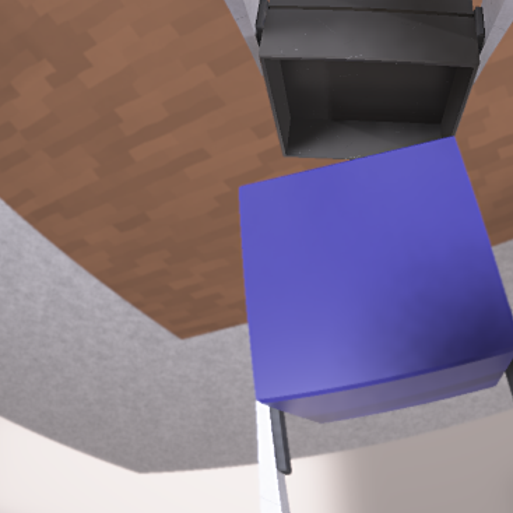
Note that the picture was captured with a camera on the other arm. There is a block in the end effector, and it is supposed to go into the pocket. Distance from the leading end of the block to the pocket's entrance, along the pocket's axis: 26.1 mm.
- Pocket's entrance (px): [366, 117]
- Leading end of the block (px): [362, 211]
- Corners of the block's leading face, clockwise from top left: [242, 185], [450, 136], [452, 228], [298, 264]
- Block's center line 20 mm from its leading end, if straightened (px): [359, 287]
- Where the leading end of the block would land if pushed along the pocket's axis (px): [365, 123]
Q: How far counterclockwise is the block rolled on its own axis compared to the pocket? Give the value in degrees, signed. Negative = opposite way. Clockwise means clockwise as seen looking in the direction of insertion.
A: 10
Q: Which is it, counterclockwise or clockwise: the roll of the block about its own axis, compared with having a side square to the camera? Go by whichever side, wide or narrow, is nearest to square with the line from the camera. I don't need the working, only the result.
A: Counterclockwise
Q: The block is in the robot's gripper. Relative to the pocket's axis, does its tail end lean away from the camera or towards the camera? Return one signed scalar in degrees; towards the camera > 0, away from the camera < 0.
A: 8
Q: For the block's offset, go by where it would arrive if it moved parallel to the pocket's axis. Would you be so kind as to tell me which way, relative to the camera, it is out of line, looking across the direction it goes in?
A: Away from the camera
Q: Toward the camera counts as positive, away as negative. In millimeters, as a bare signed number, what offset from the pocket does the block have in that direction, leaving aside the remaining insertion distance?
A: -3.1
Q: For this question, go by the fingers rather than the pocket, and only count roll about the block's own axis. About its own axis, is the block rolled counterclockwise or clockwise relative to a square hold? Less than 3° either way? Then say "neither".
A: Counterclockwise
